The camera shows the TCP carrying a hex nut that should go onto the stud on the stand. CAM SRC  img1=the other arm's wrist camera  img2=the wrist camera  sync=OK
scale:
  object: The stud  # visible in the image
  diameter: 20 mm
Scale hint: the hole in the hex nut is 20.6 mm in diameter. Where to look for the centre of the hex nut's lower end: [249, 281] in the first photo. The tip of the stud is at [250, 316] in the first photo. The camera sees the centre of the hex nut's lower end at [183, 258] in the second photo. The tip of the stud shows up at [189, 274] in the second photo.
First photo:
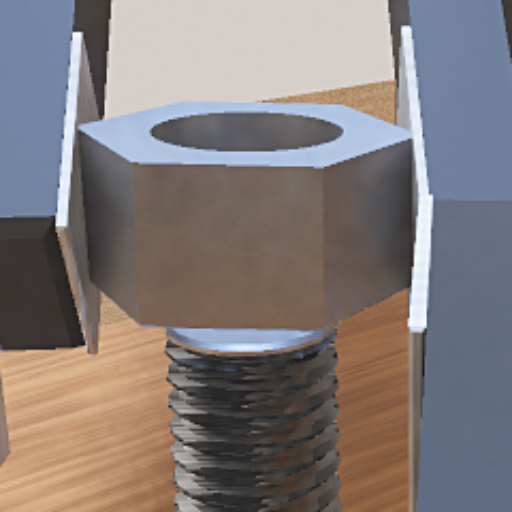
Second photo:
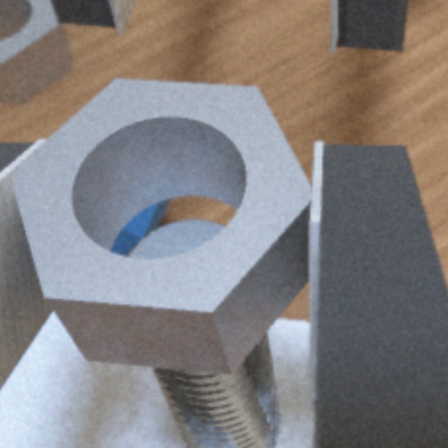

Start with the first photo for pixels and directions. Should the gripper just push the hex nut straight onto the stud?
Yes. It's lined up and straight, so push it straight on.
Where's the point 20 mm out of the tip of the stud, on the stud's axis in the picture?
[242, 141]
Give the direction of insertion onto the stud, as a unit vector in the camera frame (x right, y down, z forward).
[0.00, 0.94, 0.35]
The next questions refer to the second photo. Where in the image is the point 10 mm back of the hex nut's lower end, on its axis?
[170, 217]
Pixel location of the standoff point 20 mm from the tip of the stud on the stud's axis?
[165, 191]
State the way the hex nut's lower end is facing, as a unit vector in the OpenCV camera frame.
[0.05, 0.54, 0.84]
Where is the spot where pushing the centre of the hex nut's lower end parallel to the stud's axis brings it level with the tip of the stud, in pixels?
[188, 273]
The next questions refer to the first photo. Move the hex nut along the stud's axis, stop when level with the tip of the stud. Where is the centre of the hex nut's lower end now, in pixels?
[251, 317]
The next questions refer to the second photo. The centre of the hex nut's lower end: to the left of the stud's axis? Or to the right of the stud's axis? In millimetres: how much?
0 mm
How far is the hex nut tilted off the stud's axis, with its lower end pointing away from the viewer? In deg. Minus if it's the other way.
-1
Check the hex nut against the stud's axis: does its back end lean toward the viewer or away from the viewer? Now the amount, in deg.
1° away
